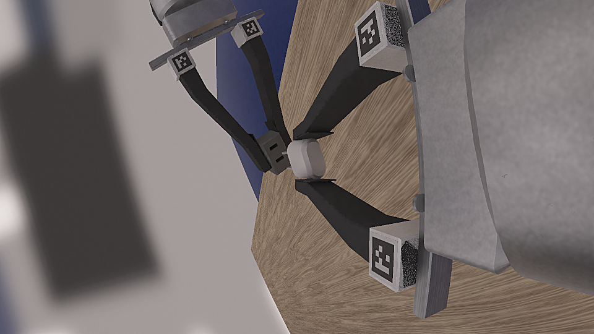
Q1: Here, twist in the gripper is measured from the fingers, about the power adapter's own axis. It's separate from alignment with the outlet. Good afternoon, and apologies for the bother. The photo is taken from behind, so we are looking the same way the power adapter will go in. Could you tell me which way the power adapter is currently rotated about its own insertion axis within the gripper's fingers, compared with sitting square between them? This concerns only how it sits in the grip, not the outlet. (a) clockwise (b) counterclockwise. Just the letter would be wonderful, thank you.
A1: b
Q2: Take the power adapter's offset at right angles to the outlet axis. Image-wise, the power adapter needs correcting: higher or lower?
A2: Higher
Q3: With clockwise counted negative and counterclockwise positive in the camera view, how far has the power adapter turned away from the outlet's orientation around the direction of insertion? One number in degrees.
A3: -14.7°
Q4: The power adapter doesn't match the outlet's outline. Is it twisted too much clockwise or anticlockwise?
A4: clockwise
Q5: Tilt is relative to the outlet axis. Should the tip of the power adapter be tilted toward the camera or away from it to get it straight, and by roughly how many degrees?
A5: Toward the camera, 6.5°
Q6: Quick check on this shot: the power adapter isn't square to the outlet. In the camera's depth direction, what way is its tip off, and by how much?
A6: Away from the camera, 6.5°
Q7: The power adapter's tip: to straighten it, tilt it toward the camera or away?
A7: Toward, by 6.5°.
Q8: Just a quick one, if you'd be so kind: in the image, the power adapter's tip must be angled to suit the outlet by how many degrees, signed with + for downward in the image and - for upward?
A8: -12.0°
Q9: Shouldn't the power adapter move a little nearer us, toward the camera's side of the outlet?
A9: Yes
